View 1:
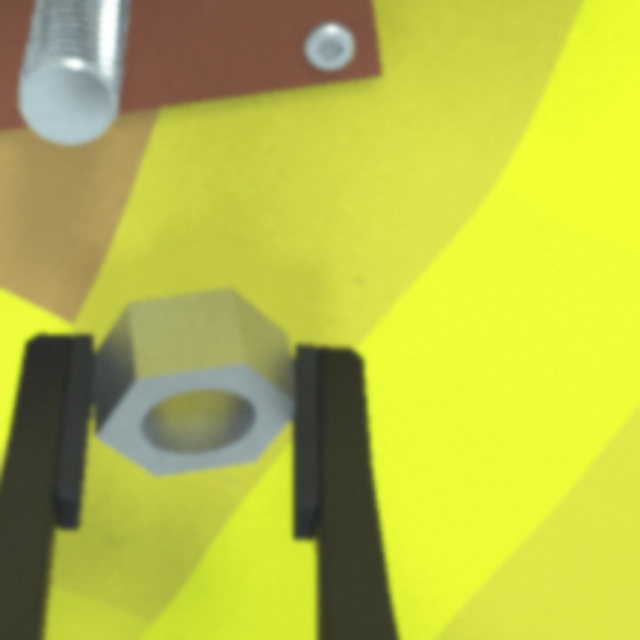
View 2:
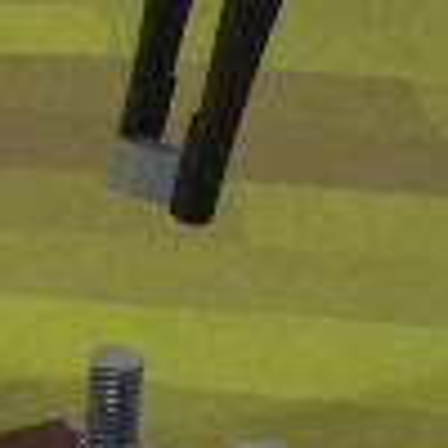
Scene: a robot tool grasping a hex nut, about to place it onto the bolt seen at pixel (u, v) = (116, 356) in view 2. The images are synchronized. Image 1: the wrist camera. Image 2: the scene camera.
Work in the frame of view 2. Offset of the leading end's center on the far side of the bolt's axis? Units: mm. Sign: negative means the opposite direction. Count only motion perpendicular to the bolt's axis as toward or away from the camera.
16
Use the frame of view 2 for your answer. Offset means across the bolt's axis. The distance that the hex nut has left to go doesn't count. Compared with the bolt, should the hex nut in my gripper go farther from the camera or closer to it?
It should go closer to the camera.
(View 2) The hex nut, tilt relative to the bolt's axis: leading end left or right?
left
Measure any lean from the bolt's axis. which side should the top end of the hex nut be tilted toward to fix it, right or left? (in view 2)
left
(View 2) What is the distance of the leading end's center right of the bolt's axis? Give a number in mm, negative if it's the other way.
4
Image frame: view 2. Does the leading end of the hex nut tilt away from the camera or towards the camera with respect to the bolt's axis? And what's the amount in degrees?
14 degrees towards
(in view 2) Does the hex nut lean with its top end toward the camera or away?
away
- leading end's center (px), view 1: (187, 345)
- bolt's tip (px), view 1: (67, 105)
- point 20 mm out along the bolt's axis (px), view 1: (48, 222)
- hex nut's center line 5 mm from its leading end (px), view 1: (193, 390)
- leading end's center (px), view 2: (155, 195)
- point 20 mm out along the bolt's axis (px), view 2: (125, 247)
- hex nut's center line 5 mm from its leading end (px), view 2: (162, 167)
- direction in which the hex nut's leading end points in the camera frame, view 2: [-0.23, 0.97, 0.09]
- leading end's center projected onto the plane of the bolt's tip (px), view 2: (144, 320)
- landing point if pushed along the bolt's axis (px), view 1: (193, 200)
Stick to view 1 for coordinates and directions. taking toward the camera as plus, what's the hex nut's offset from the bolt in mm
-10 mm
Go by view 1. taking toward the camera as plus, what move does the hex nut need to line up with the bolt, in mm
+10 mm
